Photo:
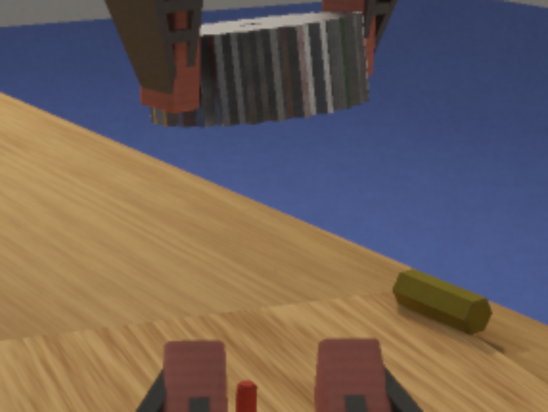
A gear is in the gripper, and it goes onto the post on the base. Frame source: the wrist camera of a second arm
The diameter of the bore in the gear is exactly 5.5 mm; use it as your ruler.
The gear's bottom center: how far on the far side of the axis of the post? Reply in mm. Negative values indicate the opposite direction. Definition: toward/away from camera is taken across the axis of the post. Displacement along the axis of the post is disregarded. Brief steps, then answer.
Bottom at (260, 109), post at (246, 383)
Gap along the axis ≈ 67.0 mm
Pushed straight on, it lands at (251, 381)
Its miss has a component of 2.0 px away from the camera
Scale that way ≈ 1.77 px/mm
Offset = 2.0 / 1.77 = 1.1 mm
Final answer: 1.1

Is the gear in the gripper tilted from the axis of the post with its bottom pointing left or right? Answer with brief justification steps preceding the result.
Bottom at (260, 109)
10 mm back along its center line: (255, 65)
If it were straight, that would be at (261, 65)
The difference has a component of 5.9 px left
At about 4.48 px/mm, that's 5.9 / 4.48 = 1.3 mm
Its top leans asin(1.3 / 10) = 7° that way, so its bottom points right
Final answer: right

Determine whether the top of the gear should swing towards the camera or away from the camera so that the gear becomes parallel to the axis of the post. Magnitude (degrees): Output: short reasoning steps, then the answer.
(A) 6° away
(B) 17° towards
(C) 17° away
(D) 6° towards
If it were straight, the gear would be seen about 77° from end-on
It's seen about 83° from end-on
Its top leans 83 - 77 = 6° away from the camera, so its bottom points towards the camera
Final answer: D
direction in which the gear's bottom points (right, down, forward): [0.11, 0.98, 0.19]
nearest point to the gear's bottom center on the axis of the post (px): (254, 110)
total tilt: 9°
